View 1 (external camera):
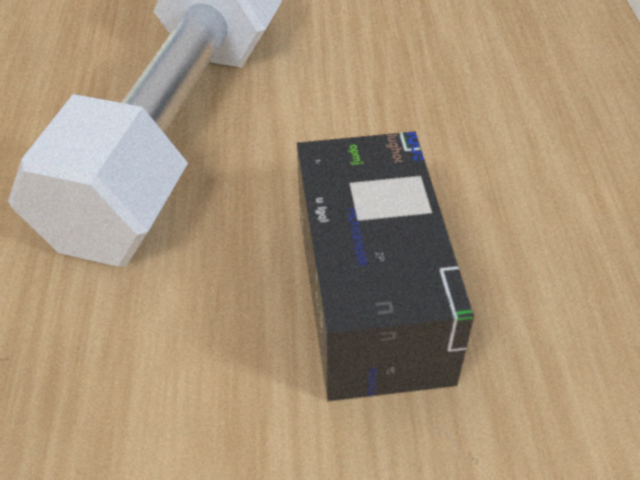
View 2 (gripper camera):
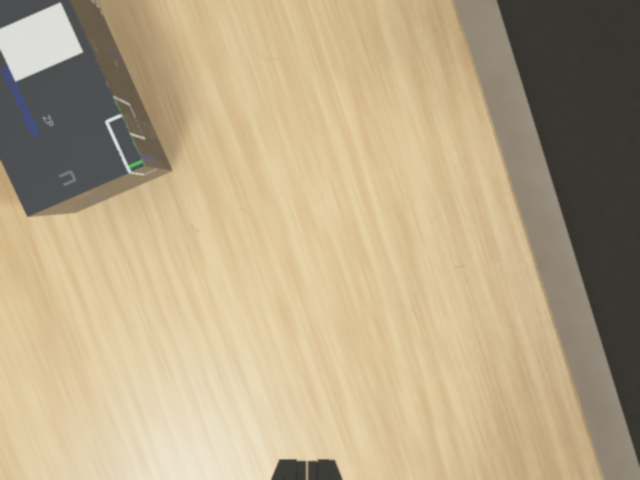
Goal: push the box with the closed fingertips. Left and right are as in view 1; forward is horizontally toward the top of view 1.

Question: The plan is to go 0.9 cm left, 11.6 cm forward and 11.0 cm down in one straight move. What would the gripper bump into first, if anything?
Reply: Nothing
